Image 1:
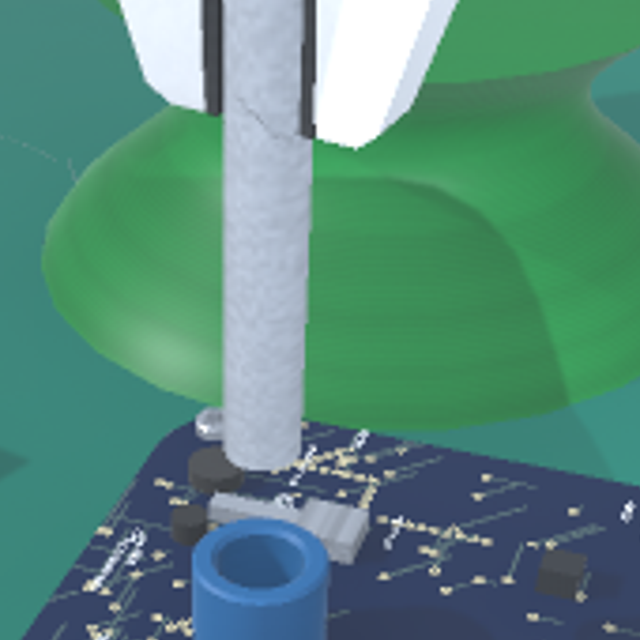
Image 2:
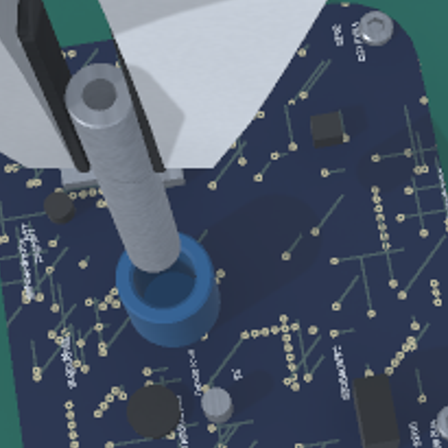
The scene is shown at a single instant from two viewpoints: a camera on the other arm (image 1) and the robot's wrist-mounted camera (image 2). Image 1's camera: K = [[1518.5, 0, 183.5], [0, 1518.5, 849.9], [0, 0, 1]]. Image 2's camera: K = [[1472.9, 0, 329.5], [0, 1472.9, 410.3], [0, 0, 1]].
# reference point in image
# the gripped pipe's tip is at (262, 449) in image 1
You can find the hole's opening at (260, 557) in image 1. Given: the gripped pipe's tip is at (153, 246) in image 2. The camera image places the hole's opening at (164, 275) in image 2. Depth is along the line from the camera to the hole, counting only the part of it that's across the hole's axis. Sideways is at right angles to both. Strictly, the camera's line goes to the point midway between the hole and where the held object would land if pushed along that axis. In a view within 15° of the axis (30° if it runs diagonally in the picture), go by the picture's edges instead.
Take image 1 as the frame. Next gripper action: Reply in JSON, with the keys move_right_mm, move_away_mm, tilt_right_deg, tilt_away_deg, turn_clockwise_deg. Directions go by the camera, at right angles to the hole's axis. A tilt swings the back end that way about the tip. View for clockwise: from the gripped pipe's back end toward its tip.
{"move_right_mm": 0.0, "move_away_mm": 0.0, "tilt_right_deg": 0, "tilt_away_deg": 0, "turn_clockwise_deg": 0}
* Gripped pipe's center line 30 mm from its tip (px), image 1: (269, 103)
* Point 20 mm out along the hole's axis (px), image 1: (264, 368)
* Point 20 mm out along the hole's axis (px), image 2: (146, 225)
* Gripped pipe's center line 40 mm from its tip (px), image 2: (107, 116)
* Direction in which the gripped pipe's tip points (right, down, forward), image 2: [0.00, 0.22, 0.98]
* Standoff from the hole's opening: 12.0 mm
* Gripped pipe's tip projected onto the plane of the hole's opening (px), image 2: (164, 275)
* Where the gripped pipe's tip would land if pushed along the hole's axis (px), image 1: (260, 557)
